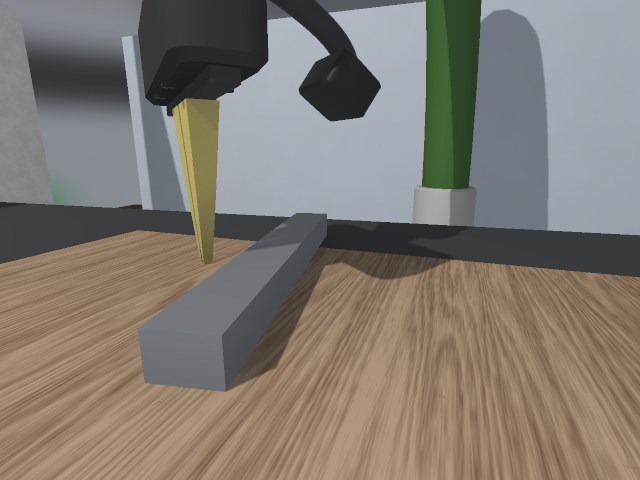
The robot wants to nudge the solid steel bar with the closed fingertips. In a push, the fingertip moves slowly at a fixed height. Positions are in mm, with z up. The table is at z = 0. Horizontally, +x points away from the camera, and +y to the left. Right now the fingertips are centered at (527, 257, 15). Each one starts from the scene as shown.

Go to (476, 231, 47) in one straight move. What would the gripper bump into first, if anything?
Nothing

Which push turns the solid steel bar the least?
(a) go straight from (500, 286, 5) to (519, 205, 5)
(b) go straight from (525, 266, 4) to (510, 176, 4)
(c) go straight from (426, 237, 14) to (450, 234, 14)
(c)

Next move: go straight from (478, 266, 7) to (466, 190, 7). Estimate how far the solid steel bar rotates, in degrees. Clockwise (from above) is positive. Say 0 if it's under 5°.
-27

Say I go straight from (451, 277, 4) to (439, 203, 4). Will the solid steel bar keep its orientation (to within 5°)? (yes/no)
no

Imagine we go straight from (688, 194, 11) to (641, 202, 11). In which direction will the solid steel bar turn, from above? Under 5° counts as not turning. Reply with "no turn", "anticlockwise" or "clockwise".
no turn

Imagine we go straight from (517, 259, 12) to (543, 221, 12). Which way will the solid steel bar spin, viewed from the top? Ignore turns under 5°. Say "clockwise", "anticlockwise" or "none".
anticlockwise
